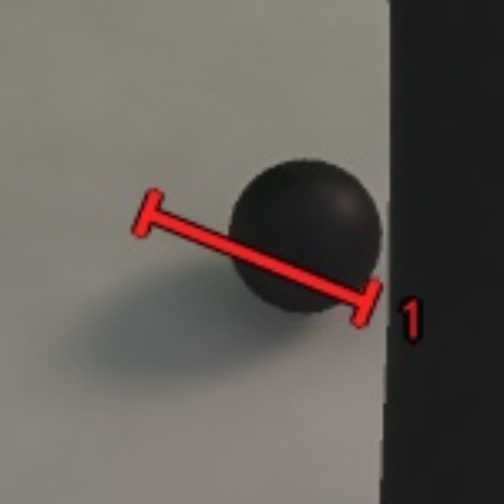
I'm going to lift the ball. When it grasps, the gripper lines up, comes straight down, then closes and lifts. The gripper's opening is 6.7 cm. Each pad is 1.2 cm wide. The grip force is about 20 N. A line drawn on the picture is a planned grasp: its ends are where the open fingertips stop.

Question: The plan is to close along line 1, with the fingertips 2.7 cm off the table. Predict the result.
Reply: It slips out as the fingers close.
